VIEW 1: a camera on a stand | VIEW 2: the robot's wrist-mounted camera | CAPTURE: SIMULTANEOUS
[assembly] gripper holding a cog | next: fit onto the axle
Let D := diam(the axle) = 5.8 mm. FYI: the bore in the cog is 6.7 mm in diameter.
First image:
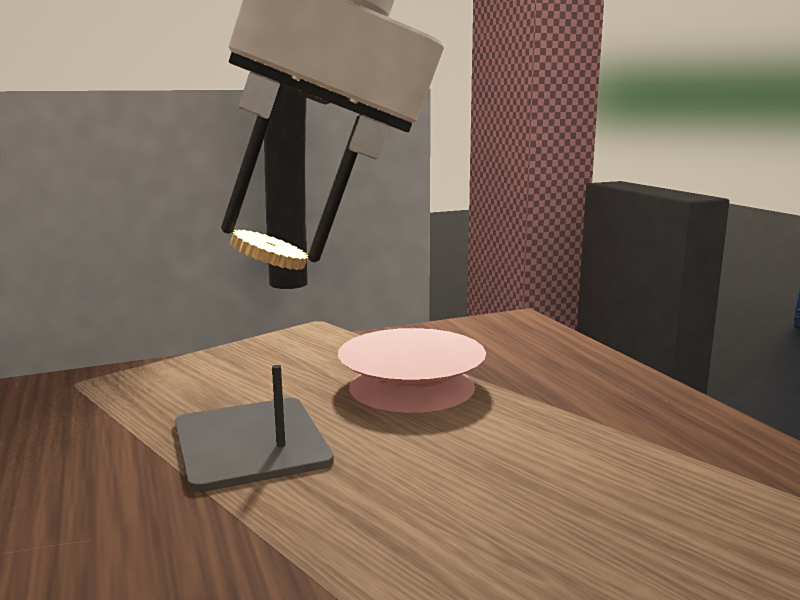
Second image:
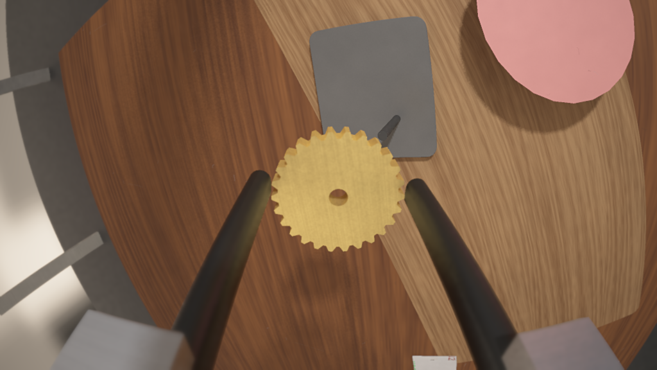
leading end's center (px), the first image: (267, 255)
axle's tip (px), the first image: (276, 366)
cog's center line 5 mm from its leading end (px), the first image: (270, 247)
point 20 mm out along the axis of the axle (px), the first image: (274, 336)
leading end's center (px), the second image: (337, 188)
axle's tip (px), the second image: (382, 135)
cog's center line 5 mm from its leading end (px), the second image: (338, 194)
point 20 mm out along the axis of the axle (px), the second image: (374, 144)
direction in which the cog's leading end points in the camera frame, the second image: [-0.01, -0.42, 0.91]
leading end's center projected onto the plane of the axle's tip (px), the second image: (379, 139)
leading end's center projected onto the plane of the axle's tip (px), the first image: (274, 367)
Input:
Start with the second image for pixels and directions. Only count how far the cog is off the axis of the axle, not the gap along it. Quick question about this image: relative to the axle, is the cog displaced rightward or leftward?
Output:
It's displaced leftward.
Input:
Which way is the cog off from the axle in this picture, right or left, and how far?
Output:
Left, 1.5 mm
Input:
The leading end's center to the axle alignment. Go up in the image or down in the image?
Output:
up
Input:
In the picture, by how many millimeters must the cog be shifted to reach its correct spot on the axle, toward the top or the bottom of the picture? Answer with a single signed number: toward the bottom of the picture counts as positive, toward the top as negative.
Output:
-2.4 mm
